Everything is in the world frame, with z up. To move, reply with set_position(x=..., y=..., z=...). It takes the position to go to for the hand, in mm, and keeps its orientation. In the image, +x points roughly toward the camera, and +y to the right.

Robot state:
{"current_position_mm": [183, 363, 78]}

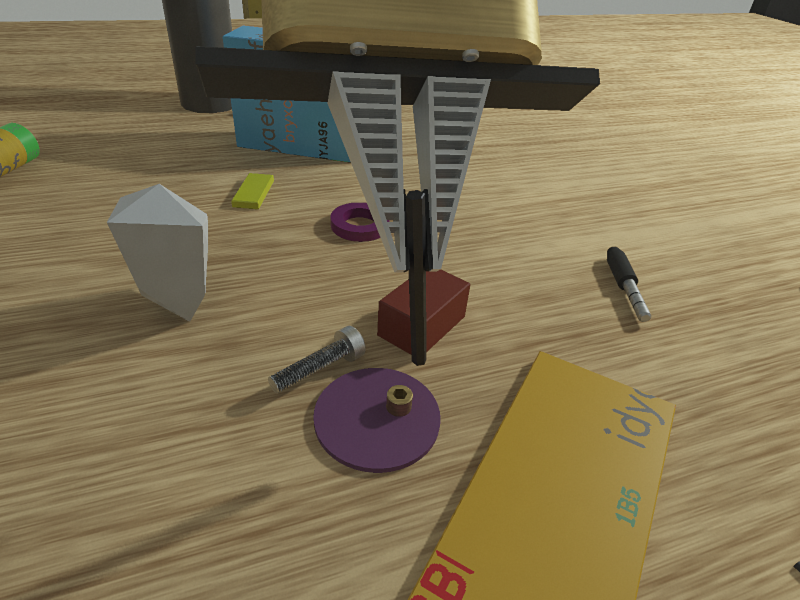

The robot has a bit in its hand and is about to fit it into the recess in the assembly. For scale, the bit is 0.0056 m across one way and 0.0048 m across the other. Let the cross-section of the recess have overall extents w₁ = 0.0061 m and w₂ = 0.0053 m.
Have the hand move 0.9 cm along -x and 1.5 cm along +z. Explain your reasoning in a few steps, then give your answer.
Now at [183, 363, 78]
Move by [-9, 0, 15]
x: 183 - 9 = 174
y: 363 + 0 = 363
z: 78 + 15 = 93
=> set_position(x=174, y=363, z=93)
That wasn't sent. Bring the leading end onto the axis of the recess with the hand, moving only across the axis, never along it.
set_position(x=178, y=357, z=78)
